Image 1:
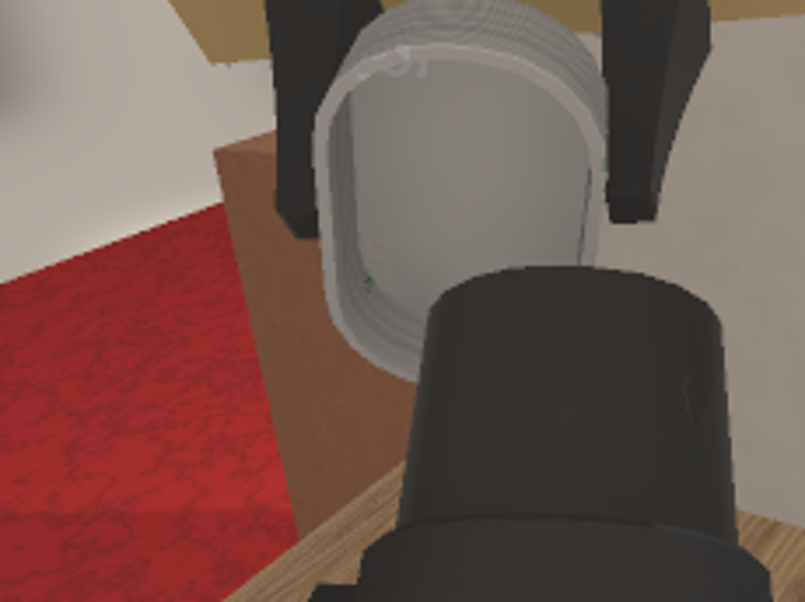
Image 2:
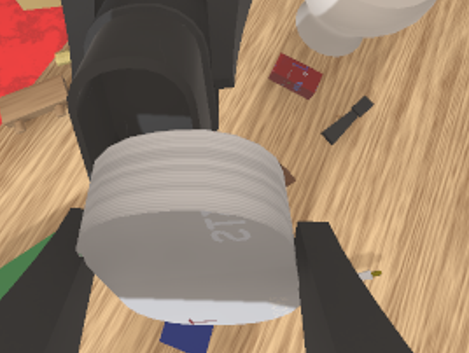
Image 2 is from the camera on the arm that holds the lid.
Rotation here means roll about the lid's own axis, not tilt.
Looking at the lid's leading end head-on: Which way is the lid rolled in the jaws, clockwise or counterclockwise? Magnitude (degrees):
clockwise, 13 degrees
